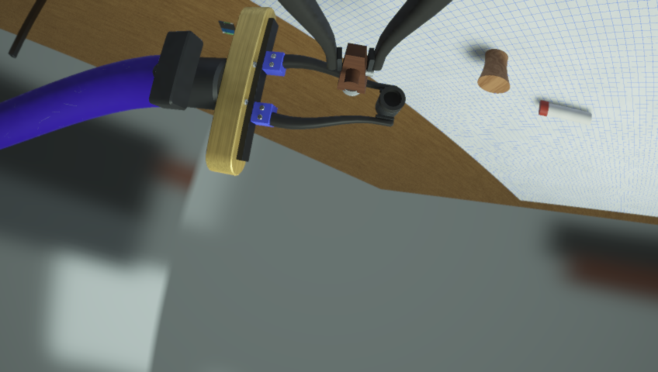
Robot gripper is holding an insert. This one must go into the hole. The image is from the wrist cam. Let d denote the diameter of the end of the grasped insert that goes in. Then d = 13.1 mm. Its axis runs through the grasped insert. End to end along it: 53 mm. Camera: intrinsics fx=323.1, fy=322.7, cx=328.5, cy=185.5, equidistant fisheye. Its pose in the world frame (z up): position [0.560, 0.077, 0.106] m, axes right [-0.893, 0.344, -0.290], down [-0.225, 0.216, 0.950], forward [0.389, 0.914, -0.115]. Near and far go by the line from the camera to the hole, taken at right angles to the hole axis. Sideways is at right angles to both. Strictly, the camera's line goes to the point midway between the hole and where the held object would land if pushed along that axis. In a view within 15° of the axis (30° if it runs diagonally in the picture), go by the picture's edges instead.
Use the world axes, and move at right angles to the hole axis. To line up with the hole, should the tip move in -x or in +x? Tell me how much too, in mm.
-x, 28 mm
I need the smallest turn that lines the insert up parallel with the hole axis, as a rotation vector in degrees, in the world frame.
[0, 0, 0]
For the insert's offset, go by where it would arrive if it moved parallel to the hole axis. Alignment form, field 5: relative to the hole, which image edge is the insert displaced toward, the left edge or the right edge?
Left edge
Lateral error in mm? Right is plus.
-28 mm
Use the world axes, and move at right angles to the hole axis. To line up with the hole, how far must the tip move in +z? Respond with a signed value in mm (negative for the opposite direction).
-15
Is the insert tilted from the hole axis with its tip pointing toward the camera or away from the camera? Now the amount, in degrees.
0°
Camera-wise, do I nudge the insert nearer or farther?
farther
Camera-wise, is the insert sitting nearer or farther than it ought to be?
nearer
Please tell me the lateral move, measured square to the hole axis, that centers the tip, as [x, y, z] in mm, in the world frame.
[-27.9, 8.7, -15.5]
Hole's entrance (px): (392, 97)
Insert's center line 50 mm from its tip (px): (356, 52)
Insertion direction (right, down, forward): [0.03, -0.01, 1.00]
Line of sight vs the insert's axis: 17°
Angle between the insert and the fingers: 0°
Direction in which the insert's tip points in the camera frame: [0.03, -0.01, 1.00]
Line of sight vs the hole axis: 18°
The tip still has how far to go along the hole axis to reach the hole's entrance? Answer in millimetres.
Can't tell exactly at this size: probably 45 to 71 mm. A closer look would settle it.
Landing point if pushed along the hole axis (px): (349, 105)
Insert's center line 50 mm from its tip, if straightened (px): (356, 52)
